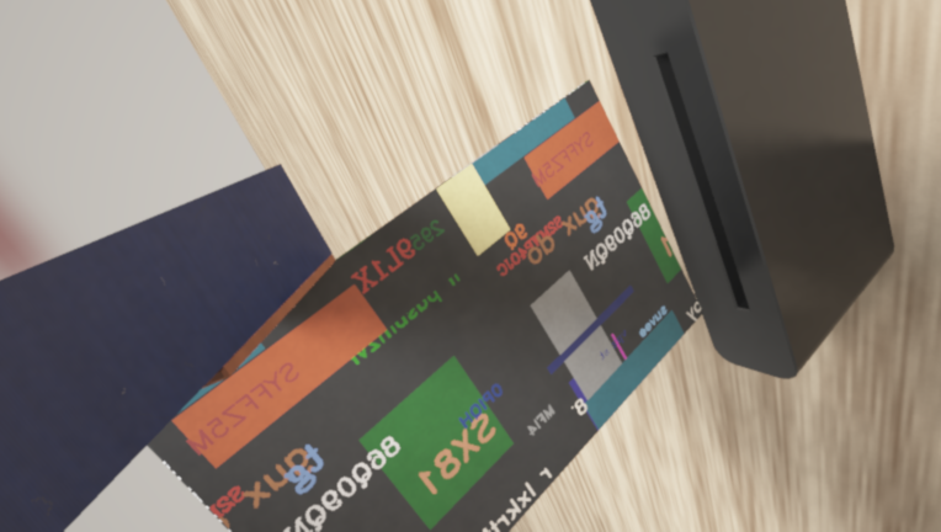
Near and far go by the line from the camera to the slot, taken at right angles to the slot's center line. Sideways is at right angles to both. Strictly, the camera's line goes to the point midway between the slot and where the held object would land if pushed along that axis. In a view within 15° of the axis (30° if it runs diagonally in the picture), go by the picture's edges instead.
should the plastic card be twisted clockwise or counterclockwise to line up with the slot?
clockwise
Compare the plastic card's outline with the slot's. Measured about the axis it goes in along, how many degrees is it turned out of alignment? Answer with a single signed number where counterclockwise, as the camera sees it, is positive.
+4 degrees
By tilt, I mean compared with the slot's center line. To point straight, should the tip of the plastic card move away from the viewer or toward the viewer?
away
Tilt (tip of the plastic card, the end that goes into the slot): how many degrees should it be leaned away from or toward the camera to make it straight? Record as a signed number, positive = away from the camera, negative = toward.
2°
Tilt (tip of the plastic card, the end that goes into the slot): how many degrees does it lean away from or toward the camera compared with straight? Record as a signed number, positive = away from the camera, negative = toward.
-2°
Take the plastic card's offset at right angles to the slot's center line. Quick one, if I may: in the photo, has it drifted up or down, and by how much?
Up, 5.3 mm
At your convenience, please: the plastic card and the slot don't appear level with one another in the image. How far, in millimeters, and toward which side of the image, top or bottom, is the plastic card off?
Toward the top, 5.3 mm
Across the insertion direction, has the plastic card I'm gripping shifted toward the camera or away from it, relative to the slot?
It has shifted away from the camera.
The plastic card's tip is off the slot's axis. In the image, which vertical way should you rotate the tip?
Down
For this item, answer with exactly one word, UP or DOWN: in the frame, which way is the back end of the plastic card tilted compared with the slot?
DOWN
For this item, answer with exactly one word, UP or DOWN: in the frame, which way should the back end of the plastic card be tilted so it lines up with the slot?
UP
